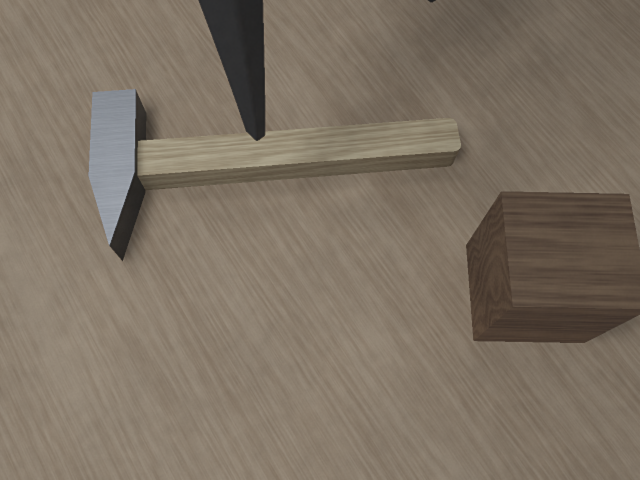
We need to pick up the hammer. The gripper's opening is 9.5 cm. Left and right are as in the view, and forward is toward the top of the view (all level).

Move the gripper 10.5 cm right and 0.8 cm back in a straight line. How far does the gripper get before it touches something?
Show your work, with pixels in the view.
Path of the gripper's tip: (347, 61) to (606, 80)
Height above the table: 9.5 cm to 9.5 cm
Nothing is in the way.
Answer: All the way
